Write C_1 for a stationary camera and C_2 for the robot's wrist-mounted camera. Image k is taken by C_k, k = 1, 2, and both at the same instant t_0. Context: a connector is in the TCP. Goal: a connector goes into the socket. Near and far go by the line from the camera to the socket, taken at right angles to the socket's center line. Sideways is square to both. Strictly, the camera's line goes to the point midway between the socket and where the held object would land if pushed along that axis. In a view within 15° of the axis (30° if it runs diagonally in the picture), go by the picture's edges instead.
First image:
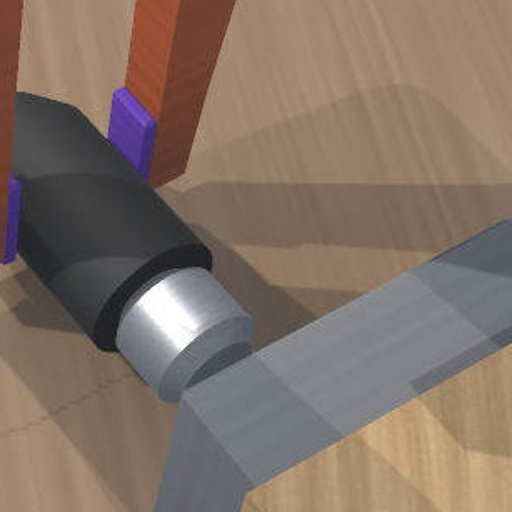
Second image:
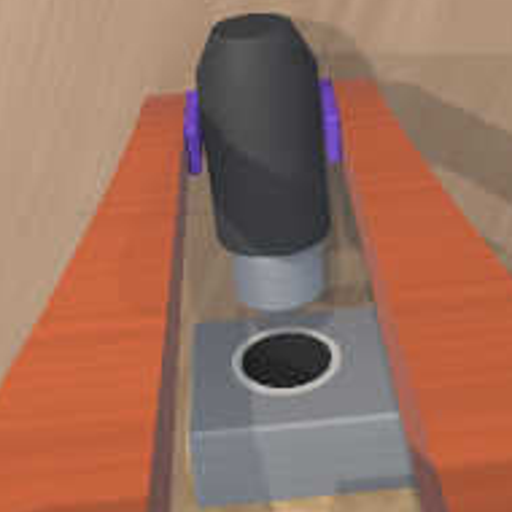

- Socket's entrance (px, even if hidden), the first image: (269, 408)
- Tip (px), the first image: (218, 372)
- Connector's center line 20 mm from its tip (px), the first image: (126, 269)
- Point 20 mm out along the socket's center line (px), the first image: (175, 296)
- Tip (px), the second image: (281, 297)
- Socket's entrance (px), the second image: (286, 359)
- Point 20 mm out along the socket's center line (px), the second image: (278, 262)
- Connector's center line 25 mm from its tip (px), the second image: (267, 170)
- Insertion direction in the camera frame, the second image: [0.06, 0.91, 0.40]
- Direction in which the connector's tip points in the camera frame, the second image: [0.09, 0.92, 0.38]
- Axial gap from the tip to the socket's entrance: 9.7 mm
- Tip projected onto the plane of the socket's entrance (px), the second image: (285, 343)
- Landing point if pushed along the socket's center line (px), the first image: (264, 427)

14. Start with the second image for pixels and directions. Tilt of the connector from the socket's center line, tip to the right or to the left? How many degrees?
1° right

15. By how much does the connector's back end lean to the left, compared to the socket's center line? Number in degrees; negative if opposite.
1

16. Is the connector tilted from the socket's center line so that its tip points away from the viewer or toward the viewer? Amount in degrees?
1° toward

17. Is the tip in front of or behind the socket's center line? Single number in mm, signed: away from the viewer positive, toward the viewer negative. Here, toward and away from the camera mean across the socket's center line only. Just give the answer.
4.8

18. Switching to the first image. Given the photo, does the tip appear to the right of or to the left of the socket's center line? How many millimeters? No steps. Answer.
2.1 mm left

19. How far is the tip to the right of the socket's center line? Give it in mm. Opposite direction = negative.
-2.1
